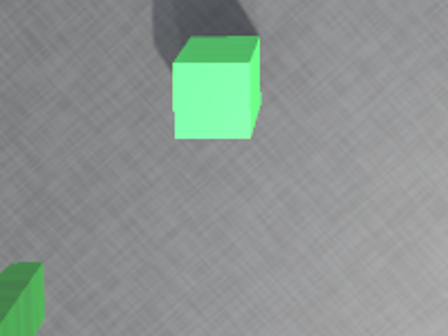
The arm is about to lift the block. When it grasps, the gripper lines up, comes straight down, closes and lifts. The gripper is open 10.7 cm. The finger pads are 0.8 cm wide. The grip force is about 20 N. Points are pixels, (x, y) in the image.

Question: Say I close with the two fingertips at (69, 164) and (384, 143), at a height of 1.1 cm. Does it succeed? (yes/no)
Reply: no
